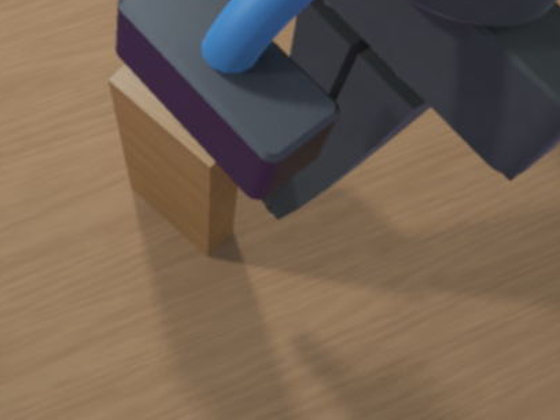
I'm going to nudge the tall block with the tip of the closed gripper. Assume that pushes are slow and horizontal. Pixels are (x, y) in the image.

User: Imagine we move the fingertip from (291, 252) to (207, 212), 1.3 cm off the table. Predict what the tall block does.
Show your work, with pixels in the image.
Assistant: In the image, it goes mostly left.
The center of mass is at (178, 164). Projected to the push's height, it's at (180, 199).
The push's line passes through the center of mass.
Pushing left, through the center of mass, slides it with almost no turn.
Answer: It slides along with almost no turn.
